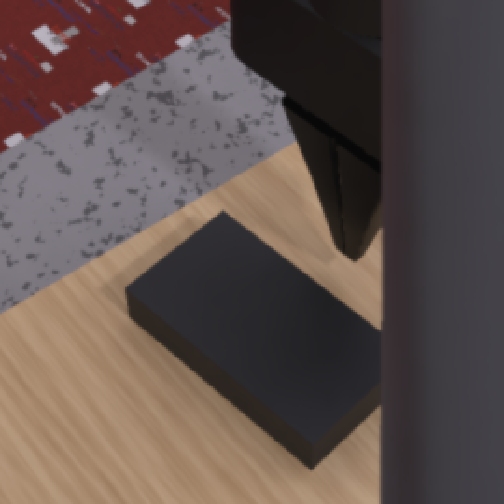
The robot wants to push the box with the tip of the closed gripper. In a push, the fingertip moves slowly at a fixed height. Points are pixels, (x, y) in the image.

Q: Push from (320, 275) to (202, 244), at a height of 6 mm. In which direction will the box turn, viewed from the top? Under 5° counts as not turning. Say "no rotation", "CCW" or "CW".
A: CCW
